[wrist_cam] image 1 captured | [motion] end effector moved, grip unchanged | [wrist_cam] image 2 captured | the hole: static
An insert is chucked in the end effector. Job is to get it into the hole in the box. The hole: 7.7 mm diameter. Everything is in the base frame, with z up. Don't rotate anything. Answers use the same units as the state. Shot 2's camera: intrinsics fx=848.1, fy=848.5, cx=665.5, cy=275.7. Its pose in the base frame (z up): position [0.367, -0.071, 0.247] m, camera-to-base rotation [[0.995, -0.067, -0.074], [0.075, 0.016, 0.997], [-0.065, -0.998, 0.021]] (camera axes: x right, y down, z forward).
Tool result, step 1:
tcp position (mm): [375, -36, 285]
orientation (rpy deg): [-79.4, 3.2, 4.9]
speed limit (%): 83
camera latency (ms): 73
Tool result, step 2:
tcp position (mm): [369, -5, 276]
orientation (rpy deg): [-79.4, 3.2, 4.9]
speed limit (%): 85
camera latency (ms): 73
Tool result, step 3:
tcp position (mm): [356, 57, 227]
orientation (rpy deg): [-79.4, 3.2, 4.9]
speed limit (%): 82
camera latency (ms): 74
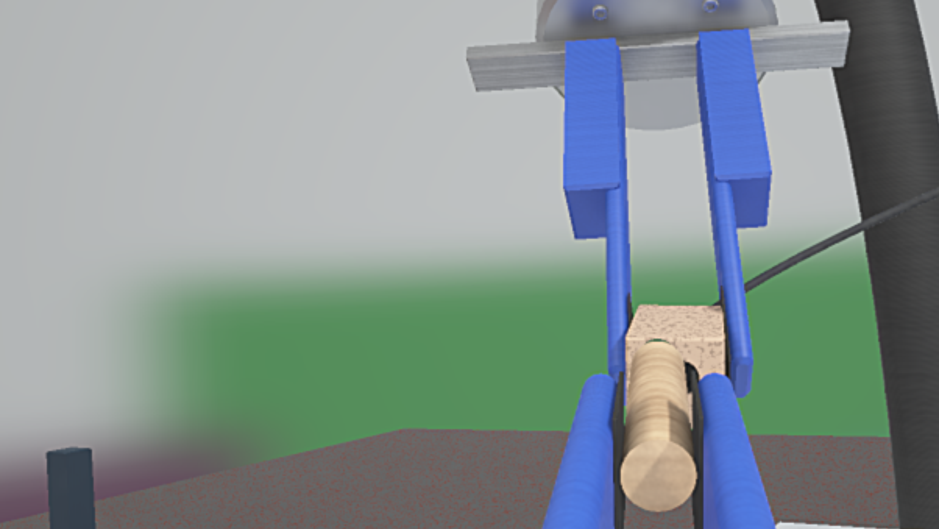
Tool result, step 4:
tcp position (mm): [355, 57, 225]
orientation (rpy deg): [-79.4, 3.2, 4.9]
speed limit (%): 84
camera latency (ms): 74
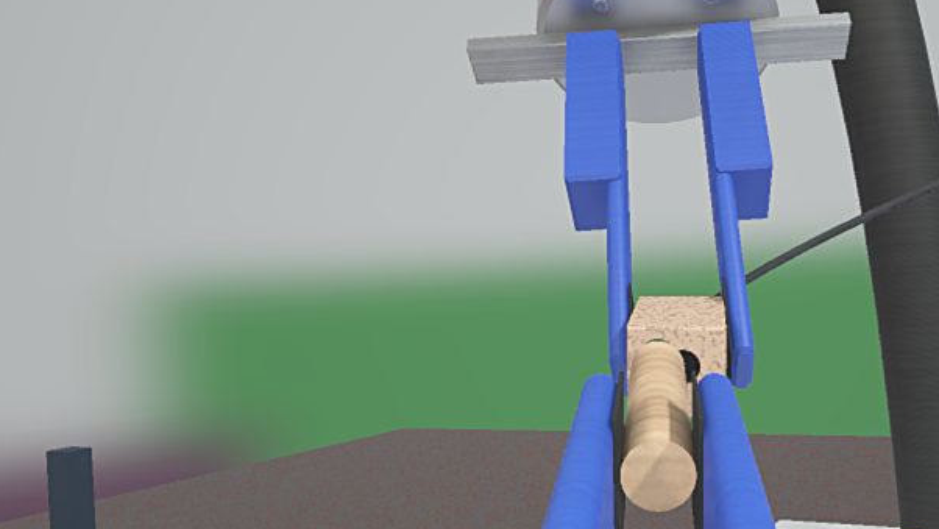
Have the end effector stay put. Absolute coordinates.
[355, 57, 225]
